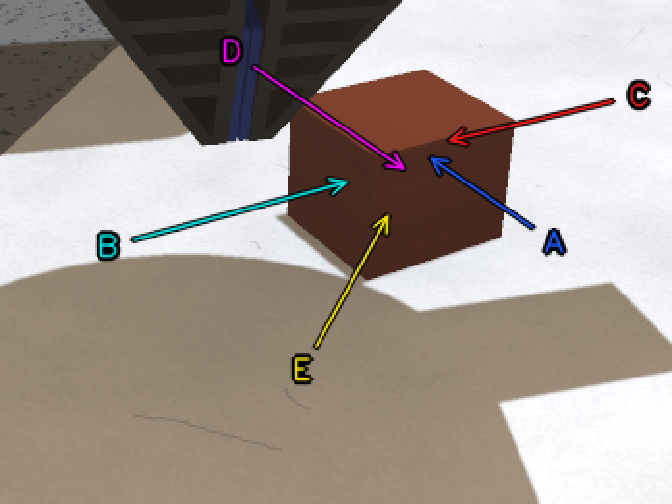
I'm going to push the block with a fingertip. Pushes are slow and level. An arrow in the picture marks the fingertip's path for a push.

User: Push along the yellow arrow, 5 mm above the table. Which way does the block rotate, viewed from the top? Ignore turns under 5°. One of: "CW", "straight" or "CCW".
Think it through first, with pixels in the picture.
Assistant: The push goes from (315, 346) to (387, 216).
In the picture, it goes mostly up.
The center of mass is at (397, 168). Projected to the push's height, it's at (395, 197).
The push's line passes through the center of mass.
Pushing up, through the center of mass, slides it with almost no turn.
Answer: straight
